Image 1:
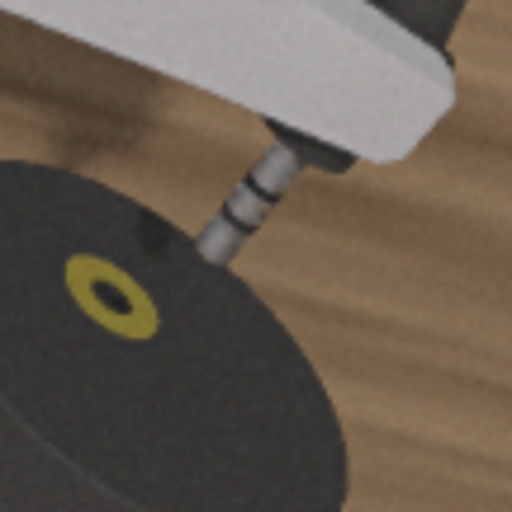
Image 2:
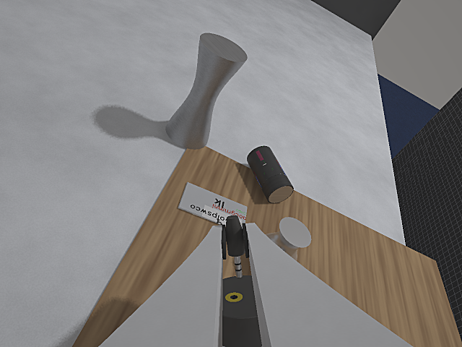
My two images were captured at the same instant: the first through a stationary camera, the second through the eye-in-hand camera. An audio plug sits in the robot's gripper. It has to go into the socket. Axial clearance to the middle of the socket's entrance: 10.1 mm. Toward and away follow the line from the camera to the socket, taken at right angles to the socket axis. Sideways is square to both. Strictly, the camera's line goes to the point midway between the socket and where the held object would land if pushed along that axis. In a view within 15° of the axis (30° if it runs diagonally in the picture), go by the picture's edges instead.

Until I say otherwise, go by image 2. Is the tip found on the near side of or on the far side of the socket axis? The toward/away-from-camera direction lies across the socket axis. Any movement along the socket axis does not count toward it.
far side

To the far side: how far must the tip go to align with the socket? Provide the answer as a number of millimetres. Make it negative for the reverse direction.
-2.8

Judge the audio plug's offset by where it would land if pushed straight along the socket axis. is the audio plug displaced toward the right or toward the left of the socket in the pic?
toward the right

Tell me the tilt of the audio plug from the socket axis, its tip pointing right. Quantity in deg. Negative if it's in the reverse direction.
4

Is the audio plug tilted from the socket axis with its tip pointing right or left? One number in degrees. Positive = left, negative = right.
-4
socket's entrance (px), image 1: (111, 297)
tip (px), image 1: (208, 256)
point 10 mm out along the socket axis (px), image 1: (179, 217)
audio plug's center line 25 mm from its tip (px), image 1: (382, 38)
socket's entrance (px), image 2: (234, 297)
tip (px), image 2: (239, 277)
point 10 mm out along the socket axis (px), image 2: (233, 280)
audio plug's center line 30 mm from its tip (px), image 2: (233, 224)
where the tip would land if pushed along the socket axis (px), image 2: (240, 294)
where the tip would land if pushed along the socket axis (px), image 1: (139, 336)

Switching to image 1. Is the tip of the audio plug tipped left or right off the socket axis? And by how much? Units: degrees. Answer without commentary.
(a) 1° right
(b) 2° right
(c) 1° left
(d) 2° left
b

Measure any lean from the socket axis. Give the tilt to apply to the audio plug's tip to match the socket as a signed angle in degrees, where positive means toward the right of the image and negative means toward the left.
-2°

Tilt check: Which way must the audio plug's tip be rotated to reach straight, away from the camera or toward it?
The tip must be rotated 3° away from the camera.

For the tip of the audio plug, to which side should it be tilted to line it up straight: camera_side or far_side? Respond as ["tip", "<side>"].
["tip", "far_side"]
